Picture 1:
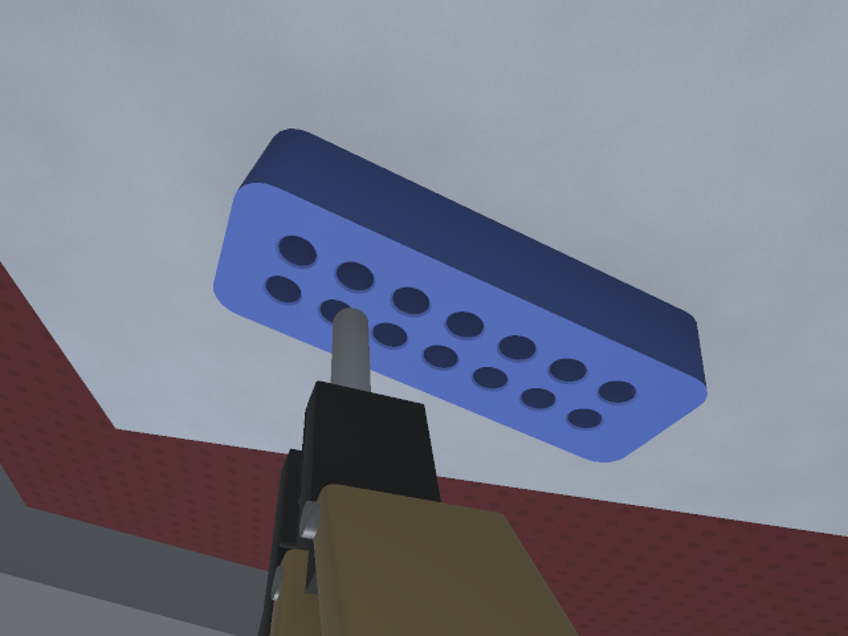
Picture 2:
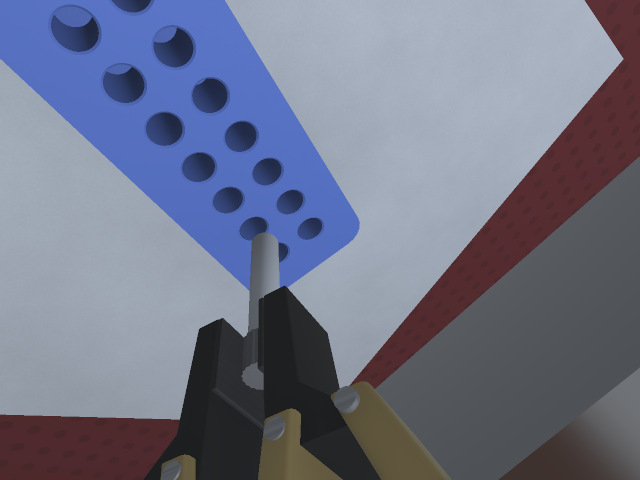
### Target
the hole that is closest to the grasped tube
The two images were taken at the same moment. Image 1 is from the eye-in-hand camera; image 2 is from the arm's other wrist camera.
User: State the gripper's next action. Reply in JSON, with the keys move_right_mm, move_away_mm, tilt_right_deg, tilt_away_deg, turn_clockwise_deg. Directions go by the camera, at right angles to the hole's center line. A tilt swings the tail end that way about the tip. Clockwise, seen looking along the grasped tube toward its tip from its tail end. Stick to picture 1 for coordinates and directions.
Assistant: {"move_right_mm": -3.1, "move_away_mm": -2.2, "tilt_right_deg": -12, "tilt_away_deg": 15, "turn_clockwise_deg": 0}

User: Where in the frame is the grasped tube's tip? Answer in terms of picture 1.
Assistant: [350, 320]

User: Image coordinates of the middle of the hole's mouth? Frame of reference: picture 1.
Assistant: [354, 277]

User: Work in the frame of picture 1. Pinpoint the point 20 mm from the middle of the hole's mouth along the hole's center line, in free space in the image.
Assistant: [333, 331]

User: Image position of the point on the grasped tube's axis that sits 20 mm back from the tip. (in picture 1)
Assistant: [350, 371]

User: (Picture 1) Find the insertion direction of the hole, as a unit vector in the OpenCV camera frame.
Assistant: [0.19, -0.71, 0.68]

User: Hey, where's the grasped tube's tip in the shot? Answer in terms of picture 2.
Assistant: [264, 242]

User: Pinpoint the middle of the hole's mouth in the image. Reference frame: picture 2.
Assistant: [253, 229]

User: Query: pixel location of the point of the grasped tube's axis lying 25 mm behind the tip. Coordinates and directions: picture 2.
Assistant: [264, 291]

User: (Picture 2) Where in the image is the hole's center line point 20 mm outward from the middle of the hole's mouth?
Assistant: [271, 262]

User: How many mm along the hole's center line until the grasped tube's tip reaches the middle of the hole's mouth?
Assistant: 12.9 mm

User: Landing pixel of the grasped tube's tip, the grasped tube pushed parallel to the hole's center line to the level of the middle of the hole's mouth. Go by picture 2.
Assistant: [253, 221]

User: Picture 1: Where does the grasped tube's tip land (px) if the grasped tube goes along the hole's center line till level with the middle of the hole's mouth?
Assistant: [363, 287]
